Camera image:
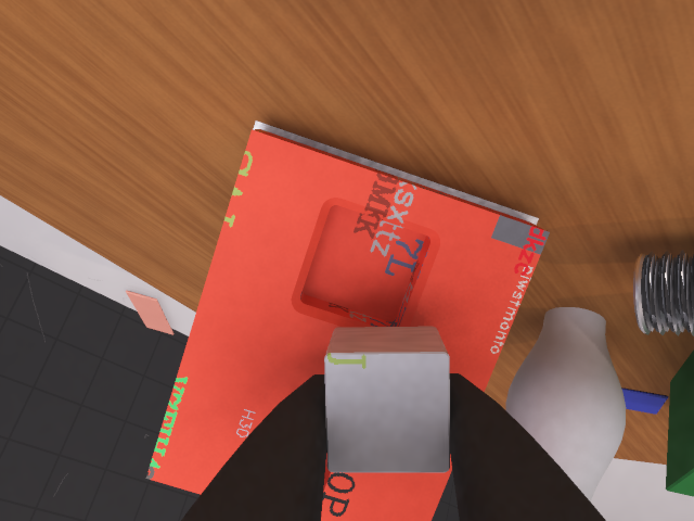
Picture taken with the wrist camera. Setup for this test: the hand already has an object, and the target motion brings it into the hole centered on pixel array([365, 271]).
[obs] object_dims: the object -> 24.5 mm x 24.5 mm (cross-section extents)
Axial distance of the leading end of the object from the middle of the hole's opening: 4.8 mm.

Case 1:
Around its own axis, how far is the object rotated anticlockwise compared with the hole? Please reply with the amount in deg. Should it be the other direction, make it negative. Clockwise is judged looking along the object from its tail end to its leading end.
20

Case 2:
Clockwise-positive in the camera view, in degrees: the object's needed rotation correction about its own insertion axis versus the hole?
20°

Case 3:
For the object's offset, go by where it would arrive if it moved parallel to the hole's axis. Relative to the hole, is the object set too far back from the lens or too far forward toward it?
Too far back from the lens, 25.0 mm.

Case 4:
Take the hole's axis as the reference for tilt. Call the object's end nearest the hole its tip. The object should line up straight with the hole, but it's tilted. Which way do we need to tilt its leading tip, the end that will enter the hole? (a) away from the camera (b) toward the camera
b

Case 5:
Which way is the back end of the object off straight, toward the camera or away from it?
Toward the camera, by 7°.

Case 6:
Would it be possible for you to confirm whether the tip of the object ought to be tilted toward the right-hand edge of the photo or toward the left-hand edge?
It ought to be tilted toward the left-hand edge.

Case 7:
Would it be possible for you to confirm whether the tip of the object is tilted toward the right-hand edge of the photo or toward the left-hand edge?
It is tilted toward the right-hand edge.

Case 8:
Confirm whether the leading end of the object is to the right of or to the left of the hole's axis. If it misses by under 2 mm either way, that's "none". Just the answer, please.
none
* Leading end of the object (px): (385, 377)
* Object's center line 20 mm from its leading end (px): (387, 405)
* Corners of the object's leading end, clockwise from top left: (333, 327), (437, 325), (438, 427), (335, 427)
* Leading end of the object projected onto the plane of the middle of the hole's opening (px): (384, 369)
